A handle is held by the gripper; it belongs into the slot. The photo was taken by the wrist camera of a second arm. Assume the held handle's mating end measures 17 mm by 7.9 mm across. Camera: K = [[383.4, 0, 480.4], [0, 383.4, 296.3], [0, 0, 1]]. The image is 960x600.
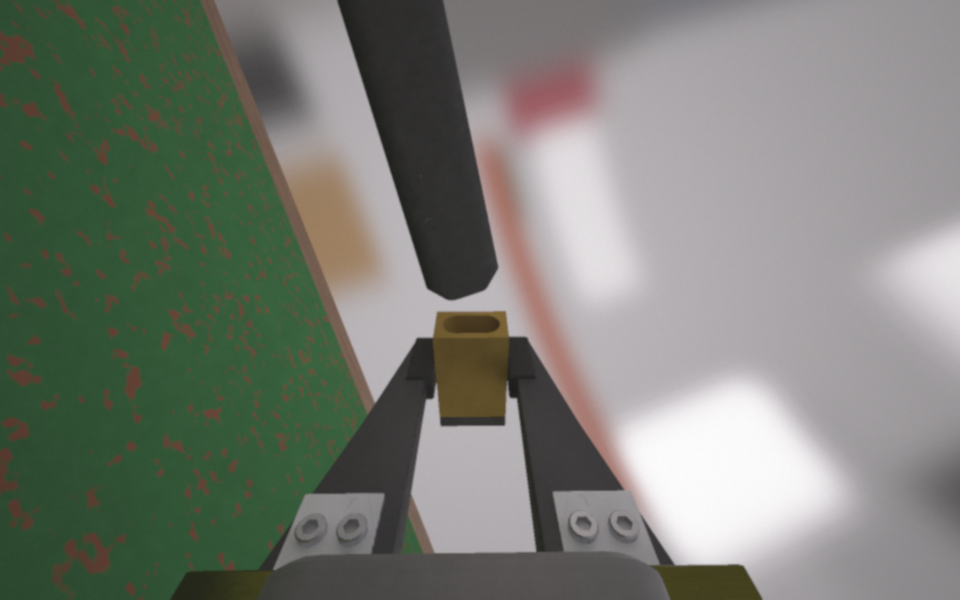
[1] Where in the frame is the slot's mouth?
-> [471, 323]
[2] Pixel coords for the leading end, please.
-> [466, 291]
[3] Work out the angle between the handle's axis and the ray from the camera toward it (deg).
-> 64
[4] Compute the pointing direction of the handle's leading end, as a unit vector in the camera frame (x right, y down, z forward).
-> [0.21, 0.87, 0.46]
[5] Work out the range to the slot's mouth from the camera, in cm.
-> 12.7 cm
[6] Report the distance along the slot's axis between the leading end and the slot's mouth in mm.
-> 28.6 mm
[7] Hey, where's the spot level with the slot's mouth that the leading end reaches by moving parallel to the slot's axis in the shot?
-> [468, 382]
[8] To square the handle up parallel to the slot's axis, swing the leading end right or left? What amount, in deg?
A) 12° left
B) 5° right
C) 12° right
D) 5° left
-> A
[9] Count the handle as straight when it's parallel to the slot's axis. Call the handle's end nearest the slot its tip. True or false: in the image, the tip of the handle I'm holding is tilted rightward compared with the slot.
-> True
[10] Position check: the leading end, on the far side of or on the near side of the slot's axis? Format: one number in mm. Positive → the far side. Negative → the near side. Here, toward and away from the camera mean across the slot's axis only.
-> -27.1
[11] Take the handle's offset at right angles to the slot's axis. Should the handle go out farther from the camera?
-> Yes
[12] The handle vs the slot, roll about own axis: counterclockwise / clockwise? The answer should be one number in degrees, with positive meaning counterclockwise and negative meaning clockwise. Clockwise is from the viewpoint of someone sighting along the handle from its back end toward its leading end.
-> 16
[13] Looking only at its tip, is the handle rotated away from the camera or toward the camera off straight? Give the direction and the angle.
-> Toward the camera, 4°
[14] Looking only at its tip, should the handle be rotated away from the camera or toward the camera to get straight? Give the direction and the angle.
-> Away from the camera, 4°
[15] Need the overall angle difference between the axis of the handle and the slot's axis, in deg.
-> 12
